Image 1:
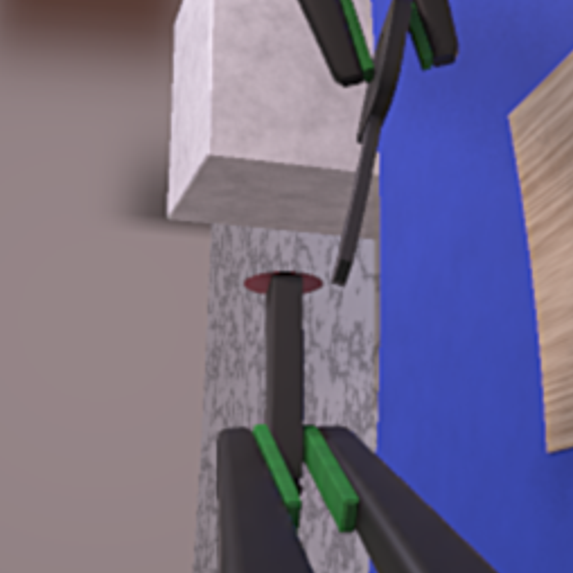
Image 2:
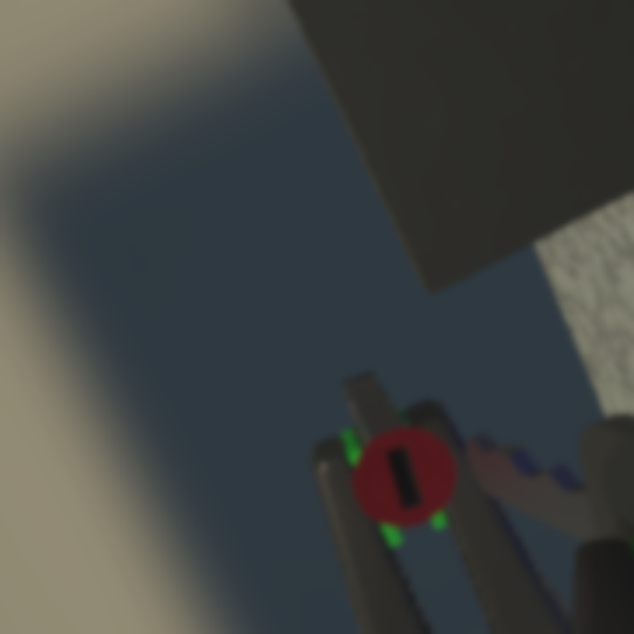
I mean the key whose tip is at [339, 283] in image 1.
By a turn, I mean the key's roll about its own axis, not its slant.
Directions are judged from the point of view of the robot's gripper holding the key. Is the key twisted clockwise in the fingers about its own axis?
no
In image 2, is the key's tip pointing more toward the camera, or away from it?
away
